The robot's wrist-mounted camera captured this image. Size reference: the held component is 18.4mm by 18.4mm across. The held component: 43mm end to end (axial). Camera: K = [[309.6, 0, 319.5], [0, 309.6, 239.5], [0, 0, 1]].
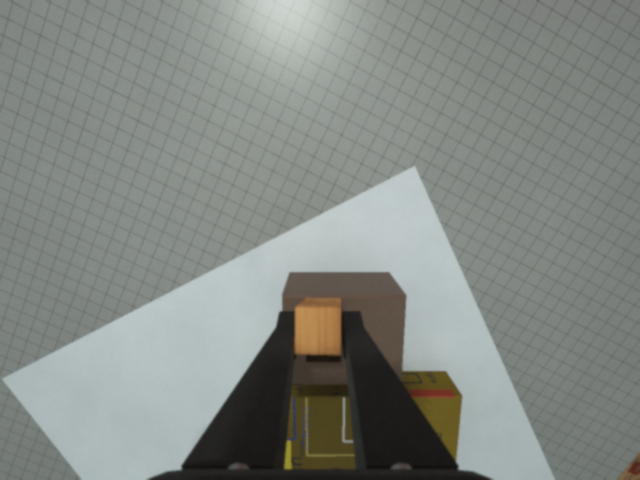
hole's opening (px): (323, 346)
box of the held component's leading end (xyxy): [307, 298, 340, 332]
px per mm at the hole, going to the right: 1.8
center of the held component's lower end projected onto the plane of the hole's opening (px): (323, 311)
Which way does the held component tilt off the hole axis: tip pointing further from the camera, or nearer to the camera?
further
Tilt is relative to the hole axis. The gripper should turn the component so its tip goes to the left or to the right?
So the tip goes to the left.
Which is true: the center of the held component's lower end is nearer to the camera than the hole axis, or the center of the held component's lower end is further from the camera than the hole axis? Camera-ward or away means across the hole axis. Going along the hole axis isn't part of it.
nearer
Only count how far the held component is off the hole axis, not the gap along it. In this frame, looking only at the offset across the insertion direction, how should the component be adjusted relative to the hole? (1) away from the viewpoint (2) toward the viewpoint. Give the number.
1
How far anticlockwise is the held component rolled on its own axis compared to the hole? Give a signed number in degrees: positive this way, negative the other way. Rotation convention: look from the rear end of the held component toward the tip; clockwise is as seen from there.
0
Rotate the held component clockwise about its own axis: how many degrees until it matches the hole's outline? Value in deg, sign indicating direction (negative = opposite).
0
